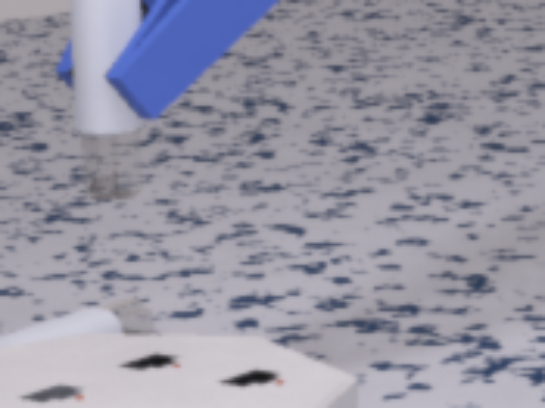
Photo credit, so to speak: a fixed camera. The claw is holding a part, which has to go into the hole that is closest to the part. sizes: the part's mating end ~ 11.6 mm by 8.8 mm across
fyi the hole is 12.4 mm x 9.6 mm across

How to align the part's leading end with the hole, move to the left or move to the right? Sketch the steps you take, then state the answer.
Tip at (113, 194), hole at (148, 362)
Gap along the axis ≈ 38.2 mm
Pushed straight in, it lands at (125, 359)
Its miss has a component of 23.2 px to the left
Scale that way ≈ 4.4 px/mm
Offset = 23.2 / 4.4 = 5.3 mm
Answer: right
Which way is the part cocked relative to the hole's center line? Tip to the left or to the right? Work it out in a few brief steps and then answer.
Tip at (113, 194)
30 mm back along its center line: (107, 62)
If it were straight, that would be at (103, 62)
The difference has a component of 4.1 px to the right
At about 4.51 px/mm, that's 4.1 / 4.51 = 0.9 mm
Its top leans asin(0.9 / 30) = 2° that way, so its tip points to the left
Answer: left
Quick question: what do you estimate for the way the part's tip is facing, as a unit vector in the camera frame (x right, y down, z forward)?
[0.04, 0.96, 0.27]
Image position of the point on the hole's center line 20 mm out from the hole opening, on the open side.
(142, 275)
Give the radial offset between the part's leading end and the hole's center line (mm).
6.4
